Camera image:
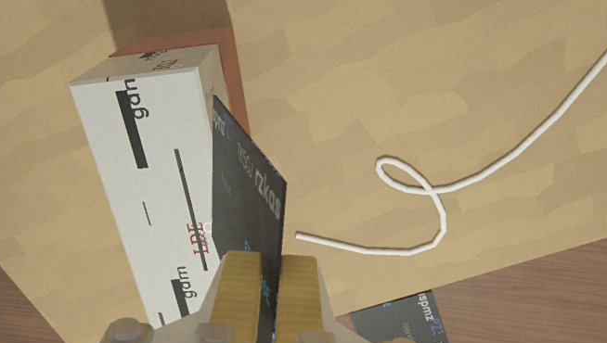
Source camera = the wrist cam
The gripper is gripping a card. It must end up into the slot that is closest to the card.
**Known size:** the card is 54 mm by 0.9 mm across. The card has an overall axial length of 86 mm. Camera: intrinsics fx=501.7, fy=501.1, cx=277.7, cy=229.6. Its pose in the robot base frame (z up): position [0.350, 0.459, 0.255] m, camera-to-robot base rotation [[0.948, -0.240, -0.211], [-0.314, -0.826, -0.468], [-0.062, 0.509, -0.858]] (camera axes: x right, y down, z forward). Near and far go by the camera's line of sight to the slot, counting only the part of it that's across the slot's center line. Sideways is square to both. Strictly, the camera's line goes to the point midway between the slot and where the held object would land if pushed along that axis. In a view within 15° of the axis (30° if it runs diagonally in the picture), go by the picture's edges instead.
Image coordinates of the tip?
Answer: (213, 170)

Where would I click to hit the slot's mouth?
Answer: (192, 214)

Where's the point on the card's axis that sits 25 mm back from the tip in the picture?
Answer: (225, 195)

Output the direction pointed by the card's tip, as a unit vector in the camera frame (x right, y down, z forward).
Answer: [-0.27, -0.43, 0.86]

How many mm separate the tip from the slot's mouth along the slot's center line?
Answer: 4.6 mm

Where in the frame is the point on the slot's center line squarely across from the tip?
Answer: (189, 219)

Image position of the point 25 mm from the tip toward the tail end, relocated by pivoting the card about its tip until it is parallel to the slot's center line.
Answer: (199, 201)

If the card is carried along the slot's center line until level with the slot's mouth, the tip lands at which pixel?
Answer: (215, 164)

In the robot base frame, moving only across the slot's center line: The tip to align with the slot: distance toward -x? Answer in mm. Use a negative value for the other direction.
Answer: 16.8

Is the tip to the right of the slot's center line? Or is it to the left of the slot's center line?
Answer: right

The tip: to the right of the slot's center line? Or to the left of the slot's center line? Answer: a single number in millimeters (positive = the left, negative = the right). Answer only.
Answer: -0.8

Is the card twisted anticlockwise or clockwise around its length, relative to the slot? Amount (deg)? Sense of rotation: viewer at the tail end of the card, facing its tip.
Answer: 12° clockwise

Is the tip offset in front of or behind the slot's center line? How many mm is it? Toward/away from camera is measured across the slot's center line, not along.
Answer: 23.7 mm in front

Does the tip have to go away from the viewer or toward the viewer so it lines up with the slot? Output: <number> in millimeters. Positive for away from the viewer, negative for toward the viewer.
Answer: 23.7

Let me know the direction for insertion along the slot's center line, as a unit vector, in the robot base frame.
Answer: [0.00, 0.00, -1.00]

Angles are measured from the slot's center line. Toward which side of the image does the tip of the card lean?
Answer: Left

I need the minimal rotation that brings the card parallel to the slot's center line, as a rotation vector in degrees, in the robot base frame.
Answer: [-2, -19, 0]

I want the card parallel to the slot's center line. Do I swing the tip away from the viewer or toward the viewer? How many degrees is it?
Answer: 12° toward

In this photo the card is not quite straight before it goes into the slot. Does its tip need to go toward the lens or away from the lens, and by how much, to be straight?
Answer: Toward the lens, 12°
